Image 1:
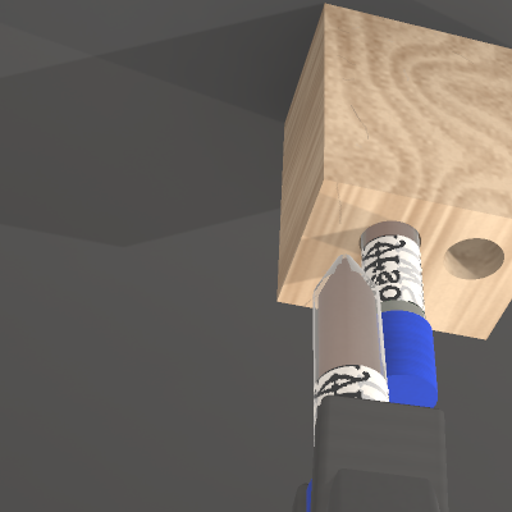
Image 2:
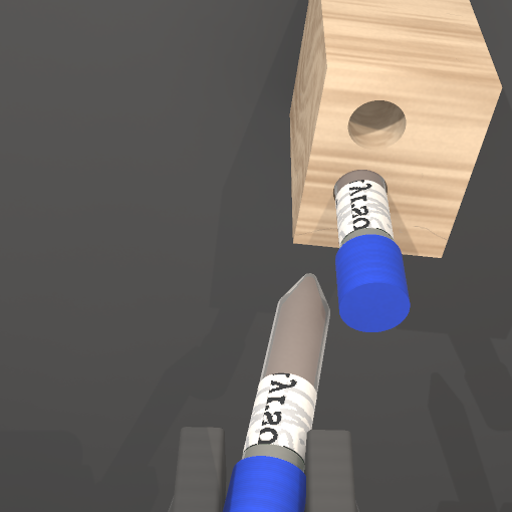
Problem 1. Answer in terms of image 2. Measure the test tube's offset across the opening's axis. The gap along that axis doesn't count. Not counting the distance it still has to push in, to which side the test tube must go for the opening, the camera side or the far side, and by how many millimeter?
To the camera side, 24 mm.

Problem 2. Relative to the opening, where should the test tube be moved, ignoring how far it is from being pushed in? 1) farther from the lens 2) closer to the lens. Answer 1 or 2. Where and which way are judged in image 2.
2

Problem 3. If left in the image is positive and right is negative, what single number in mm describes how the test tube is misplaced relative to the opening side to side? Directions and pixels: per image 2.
+16 mm

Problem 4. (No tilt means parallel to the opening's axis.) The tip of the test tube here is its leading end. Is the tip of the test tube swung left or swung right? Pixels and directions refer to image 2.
It's swung right.
